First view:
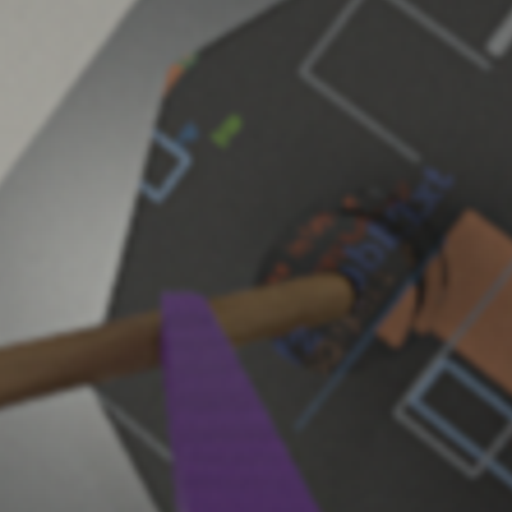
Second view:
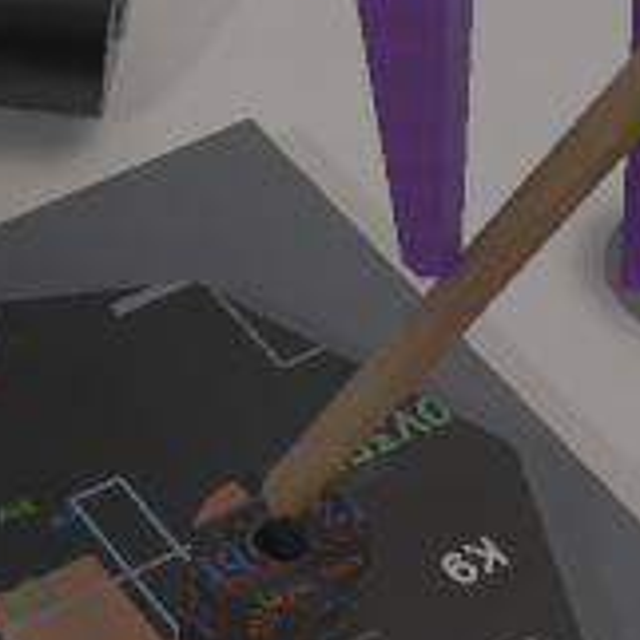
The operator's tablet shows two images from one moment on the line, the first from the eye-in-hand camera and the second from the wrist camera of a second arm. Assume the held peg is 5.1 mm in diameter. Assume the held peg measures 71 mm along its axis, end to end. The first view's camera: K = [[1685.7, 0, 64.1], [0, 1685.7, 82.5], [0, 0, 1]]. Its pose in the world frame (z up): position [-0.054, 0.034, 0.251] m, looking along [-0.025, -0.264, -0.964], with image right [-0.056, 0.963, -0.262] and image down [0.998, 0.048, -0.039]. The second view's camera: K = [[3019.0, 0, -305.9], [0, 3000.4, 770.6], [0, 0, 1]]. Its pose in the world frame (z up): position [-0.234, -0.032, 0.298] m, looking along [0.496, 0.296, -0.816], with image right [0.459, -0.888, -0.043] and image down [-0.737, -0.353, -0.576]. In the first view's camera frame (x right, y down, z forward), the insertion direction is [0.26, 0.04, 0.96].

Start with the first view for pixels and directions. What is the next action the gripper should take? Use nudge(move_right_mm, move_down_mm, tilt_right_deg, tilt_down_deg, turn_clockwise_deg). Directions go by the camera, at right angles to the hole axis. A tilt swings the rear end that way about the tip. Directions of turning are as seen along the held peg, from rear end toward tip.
nudge(-0.6, 0.4, 21, -3, 0)
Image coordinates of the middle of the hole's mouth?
(333, 294)
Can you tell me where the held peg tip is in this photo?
(331, 296)
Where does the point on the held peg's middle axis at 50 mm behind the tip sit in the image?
(56, 364)
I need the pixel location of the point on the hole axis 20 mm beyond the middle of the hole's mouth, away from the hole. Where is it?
(312, 310)
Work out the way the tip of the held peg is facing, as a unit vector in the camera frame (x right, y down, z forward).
[0.59, -0.01, 0.80]
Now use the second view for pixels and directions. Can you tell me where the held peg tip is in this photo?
(284, 493)
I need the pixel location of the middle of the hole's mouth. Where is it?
(282, 539)
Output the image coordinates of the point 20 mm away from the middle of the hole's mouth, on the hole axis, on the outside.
(306, 408)
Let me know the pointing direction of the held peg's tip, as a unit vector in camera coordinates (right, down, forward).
[-0.31, 0.46, 0.83]
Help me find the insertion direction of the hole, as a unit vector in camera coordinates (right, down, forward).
[0.04, 0.58, 0.82]
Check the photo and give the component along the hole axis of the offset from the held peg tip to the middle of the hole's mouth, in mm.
7.4 mm
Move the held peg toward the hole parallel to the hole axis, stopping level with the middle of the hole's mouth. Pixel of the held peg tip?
(275, 540)
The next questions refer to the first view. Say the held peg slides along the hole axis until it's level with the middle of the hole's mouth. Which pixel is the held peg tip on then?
(338, 290)
